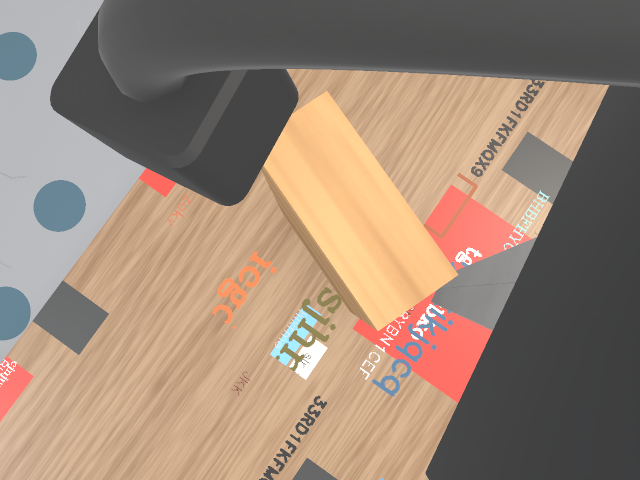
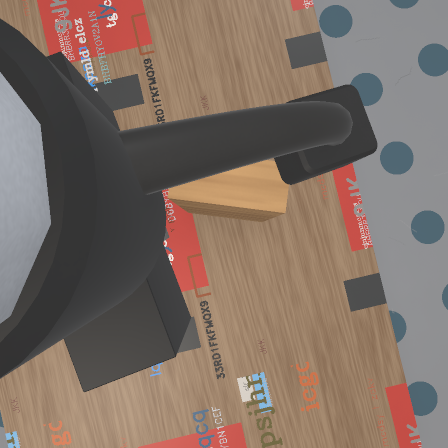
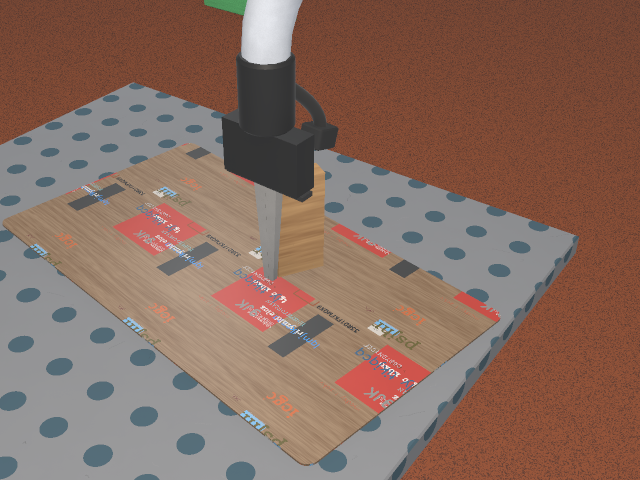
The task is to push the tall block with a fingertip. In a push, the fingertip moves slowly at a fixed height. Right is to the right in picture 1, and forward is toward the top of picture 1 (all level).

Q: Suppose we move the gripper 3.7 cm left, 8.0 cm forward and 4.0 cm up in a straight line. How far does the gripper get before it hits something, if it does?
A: All the way

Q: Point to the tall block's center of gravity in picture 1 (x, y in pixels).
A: (341, 235)
